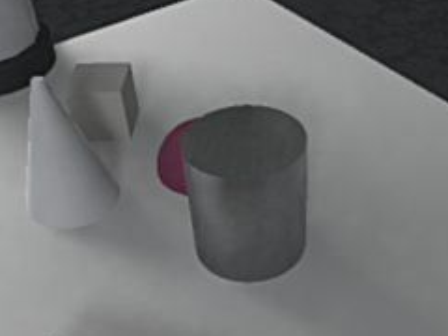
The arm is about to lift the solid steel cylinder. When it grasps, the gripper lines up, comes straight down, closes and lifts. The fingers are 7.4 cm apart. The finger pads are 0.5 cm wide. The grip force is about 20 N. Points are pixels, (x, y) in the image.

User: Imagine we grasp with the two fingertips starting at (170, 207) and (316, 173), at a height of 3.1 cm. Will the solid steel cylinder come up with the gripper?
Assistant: Yes.
